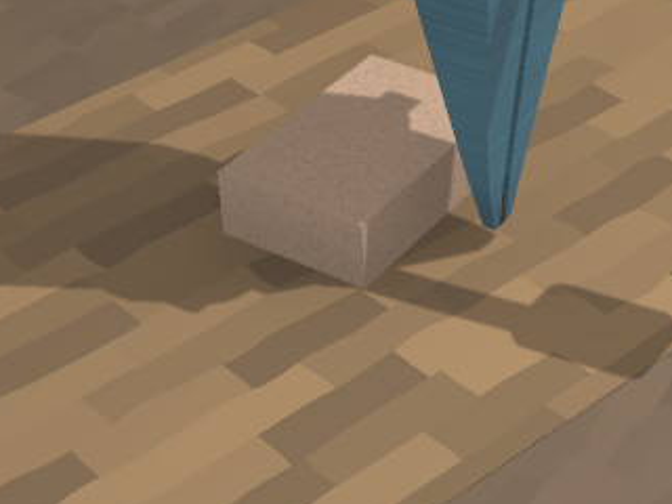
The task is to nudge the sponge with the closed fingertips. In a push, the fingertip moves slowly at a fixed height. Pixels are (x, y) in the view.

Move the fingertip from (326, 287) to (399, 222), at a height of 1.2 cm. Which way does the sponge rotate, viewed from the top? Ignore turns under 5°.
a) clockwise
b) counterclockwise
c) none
b
